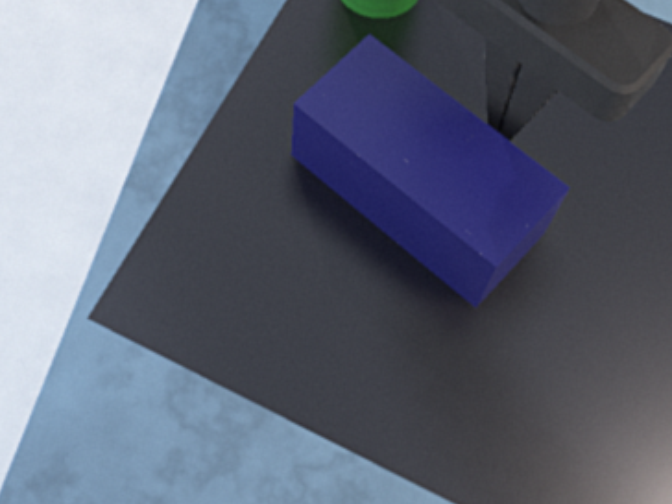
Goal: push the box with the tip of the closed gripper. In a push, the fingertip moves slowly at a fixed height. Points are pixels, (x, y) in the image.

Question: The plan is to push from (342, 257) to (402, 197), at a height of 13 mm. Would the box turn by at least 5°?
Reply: No.
